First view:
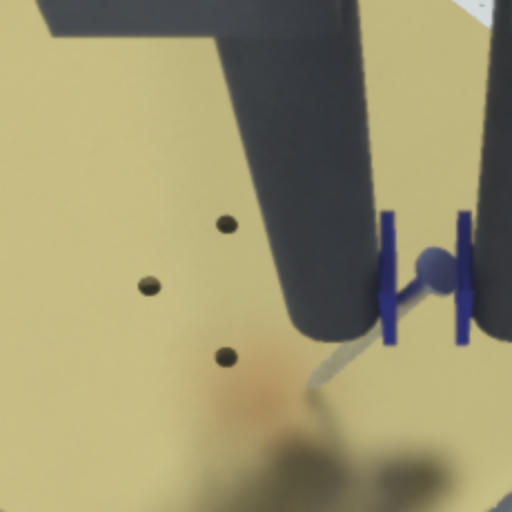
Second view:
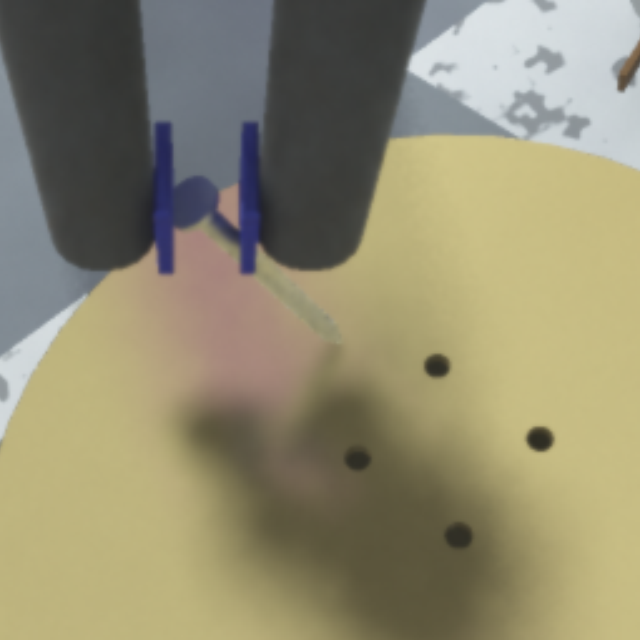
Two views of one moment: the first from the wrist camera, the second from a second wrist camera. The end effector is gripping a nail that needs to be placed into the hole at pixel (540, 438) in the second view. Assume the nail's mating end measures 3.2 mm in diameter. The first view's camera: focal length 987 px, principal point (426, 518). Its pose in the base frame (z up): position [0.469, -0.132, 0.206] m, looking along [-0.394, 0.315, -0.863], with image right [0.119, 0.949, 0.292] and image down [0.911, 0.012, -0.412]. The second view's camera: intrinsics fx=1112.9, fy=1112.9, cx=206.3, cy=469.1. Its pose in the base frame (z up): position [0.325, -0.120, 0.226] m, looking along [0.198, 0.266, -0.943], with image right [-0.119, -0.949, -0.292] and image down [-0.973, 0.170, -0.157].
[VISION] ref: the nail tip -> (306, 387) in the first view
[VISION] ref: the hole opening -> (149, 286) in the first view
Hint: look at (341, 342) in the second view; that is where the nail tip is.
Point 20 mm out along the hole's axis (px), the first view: (138, 221)
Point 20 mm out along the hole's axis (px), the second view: (557, 388)
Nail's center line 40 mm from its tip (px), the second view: (214, 224)
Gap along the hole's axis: 0.2 mm
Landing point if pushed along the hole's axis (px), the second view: (341, 343)
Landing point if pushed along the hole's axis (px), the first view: (306, 388)
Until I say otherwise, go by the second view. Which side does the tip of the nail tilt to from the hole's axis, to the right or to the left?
Right
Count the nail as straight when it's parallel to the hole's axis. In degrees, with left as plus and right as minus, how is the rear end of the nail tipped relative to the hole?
+20.0°
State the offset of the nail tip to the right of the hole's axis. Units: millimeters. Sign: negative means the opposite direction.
-30.2
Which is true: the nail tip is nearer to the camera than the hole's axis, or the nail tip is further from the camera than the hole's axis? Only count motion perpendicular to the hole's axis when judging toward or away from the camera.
Further
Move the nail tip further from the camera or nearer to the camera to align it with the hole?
Nearer
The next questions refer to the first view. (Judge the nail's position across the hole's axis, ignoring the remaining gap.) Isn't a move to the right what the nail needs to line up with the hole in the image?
No
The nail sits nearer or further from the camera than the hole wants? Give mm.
Nearer, 20.0 mm.
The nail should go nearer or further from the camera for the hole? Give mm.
Further, 20.0 mm.
